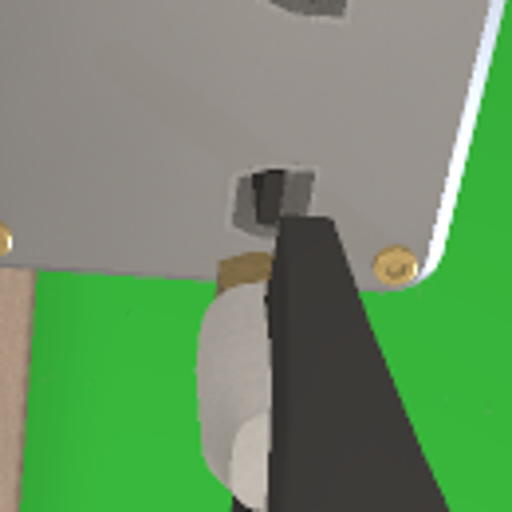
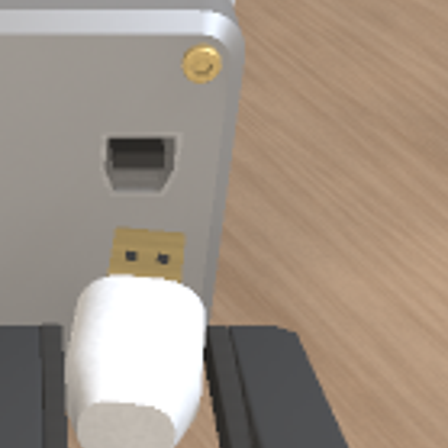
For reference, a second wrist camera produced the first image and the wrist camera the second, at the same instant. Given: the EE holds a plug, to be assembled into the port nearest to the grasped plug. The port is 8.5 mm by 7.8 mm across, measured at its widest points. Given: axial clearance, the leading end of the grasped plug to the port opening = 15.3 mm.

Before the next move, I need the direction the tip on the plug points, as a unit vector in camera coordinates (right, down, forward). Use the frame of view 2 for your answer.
[0.16, -0.62, 0.77]

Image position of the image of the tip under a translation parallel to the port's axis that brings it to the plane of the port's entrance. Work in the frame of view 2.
(137, 184)

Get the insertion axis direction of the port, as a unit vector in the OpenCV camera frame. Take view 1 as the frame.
[0.01, -0.62, 0.78]

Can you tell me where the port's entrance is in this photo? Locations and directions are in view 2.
(139, 164)

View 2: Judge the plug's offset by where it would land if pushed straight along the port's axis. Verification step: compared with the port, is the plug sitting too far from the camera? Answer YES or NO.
YES

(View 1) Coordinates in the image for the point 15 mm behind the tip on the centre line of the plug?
(266, 366)

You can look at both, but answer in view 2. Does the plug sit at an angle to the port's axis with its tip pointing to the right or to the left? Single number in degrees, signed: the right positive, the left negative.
9

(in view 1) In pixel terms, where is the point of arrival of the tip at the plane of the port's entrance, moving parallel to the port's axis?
(244, 202)

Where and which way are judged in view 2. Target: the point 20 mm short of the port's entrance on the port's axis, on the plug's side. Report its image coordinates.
(153, 257)

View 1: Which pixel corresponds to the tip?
(253, 288)

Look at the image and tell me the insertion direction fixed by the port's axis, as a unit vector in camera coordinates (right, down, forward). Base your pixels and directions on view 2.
[0.01, -0.62, 0.78]

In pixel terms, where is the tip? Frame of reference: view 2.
(148, 254)

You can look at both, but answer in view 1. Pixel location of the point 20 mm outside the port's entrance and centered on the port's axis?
(287, 319)

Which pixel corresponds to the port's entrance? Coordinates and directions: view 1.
(272, 204)
